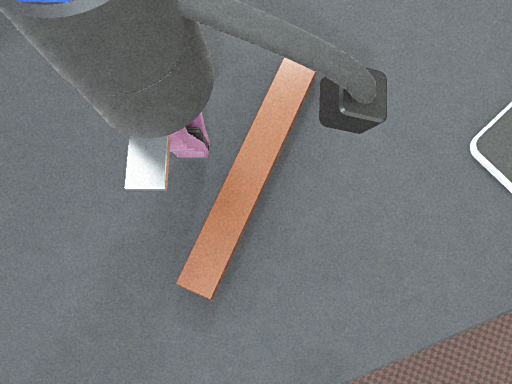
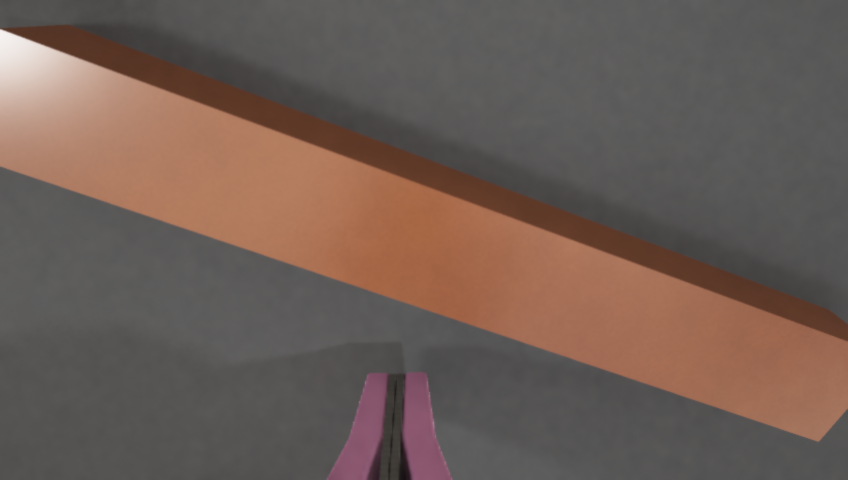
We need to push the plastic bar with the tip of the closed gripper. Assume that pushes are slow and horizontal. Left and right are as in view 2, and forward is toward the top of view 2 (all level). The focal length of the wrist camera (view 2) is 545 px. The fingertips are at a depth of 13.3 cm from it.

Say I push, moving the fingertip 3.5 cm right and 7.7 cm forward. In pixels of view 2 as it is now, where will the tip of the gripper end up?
(577, 86)

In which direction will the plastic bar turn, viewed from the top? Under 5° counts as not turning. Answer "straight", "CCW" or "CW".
CCW

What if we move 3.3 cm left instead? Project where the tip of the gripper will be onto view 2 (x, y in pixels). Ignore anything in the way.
(264, 406)

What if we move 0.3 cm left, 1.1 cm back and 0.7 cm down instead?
(390, 424)
